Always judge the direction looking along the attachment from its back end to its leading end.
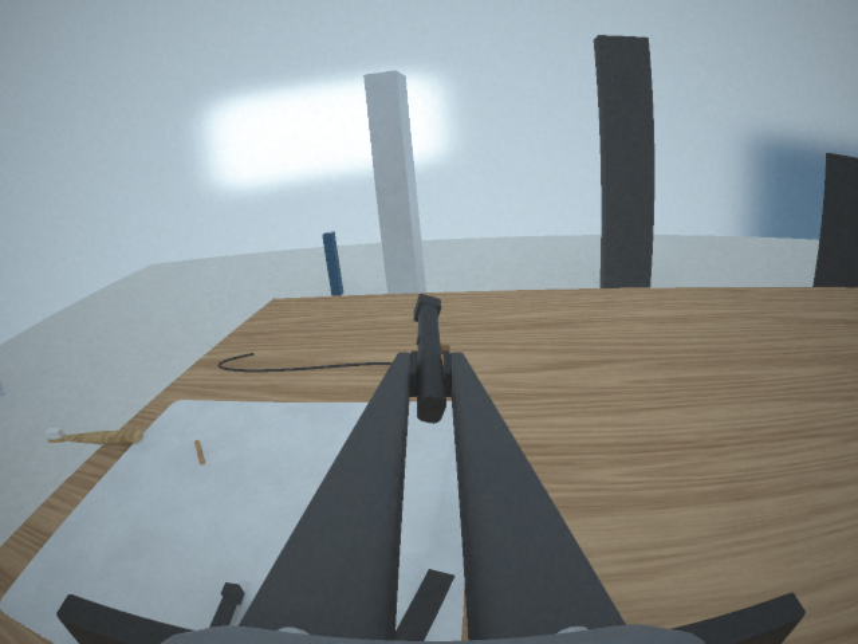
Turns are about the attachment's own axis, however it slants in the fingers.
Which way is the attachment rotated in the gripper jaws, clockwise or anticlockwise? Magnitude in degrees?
17 deg clockwise
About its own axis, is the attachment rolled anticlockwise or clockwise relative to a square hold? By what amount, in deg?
17 deg clockwise
